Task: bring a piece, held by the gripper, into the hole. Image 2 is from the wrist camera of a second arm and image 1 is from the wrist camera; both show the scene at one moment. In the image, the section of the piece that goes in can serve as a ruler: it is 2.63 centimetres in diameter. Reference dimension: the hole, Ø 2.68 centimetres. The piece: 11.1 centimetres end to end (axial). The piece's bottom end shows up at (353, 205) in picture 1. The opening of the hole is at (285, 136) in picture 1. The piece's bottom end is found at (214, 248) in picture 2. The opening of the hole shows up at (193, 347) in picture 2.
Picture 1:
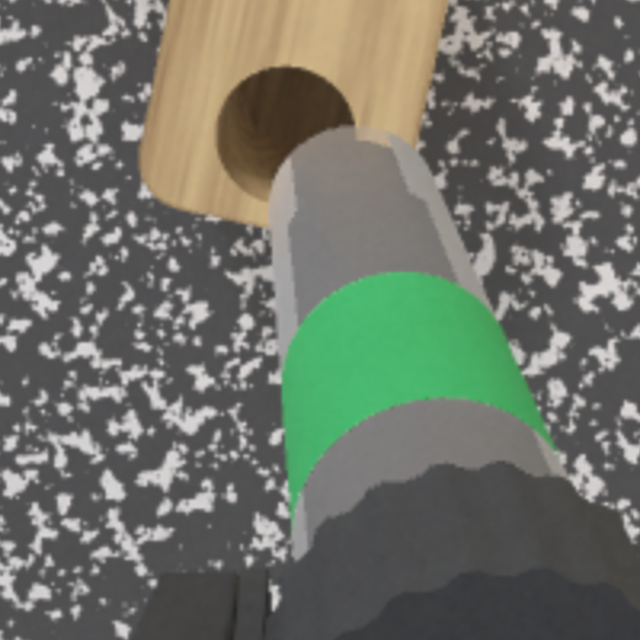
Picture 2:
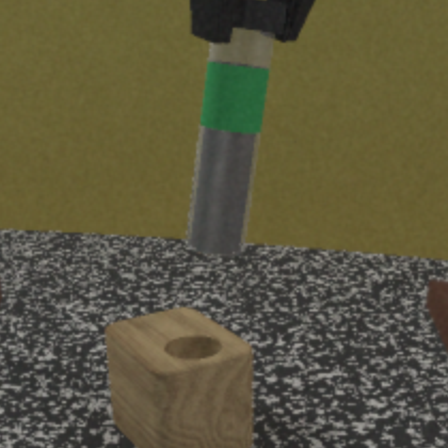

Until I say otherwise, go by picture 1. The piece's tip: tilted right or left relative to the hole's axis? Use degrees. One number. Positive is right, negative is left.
-6
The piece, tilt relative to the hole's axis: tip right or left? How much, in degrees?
6° left
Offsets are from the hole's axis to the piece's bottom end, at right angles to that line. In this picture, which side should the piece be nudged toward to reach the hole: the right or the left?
It should be nudged toward the left.
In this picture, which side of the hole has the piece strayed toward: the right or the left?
It has strayed toward the right.
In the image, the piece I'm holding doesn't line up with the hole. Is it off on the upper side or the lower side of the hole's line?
lower
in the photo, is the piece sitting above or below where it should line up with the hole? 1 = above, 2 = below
2
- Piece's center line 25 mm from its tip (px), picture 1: (369, 271)
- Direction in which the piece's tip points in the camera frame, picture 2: [-0.13, 0.91, 0.40]
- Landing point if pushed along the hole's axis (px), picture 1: (356, 142)
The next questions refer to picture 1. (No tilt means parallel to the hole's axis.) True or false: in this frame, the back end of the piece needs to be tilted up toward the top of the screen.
True
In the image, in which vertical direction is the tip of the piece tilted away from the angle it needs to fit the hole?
Up
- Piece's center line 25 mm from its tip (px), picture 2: (221, 195)
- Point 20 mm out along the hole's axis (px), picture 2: (191, 306)
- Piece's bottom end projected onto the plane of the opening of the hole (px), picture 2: (216, 339)
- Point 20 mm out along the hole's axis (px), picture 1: (277, 160)
